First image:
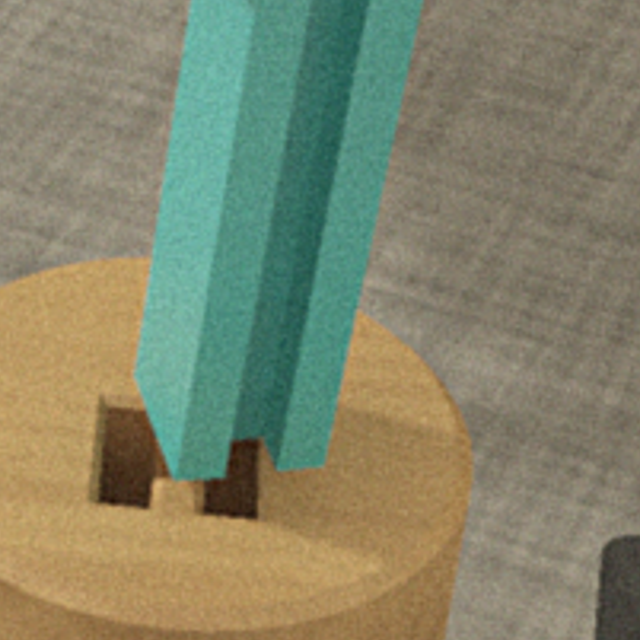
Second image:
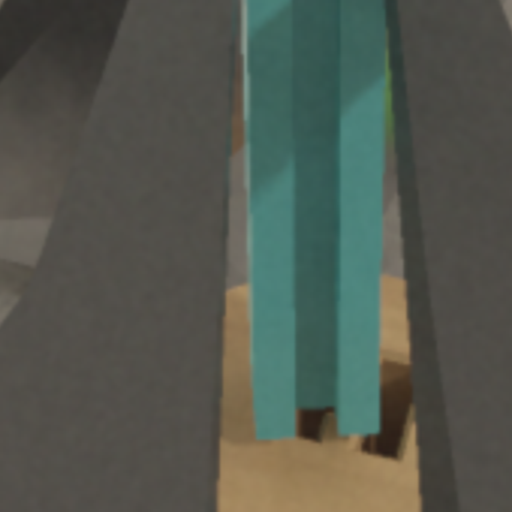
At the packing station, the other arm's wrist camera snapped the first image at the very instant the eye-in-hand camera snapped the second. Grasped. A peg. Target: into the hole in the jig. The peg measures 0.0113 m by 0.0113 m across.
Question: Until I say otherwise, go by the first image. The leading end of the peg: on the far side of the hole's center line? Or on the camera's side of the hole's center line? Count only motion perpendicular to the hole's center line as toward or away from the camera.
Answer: far side
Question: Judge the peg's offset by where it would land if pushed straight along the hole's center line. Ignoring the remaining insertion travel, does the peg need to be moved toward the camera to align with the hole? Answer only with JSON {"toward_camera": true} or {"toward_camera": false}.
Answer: {"toward_camera": true}
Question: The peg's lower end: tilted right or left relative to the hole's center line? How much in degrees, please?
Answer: 3 degrees left
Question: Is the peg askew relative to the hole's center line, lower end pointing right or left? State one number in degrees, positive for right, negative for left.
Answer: -3
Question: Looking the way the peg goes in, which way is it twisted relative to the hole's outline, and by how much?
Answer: Counterclockwise, 19°
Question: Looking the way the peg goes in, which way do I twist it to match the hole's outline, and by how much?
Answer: Clockwise, 19°
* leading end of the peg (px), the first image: [227, 420]
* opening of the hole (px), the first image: [181, 455]
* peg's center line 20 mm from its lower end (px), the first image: [265, 211]
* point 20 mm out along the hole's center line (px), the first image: [204, 233]
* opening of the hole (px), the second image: [350, 394]
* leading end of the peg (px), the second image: [312, 392]
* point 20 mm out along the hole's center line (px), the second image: [357, 238]
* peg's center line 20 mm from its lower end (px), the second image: [311, 222]
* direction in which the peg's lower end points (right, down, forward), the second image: [0.01, 0.91, 0.42]
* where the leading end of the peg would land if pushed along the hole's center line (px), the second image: [312, 405]
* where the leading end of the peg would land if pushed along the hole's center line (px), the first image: [225, 439]
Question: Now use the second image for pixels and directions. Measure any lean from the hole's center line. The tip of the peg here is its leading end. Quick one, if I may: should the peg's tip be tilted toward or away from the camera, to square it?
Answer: Away
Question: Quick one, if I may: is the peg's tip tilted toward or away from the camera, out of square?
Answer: Toward
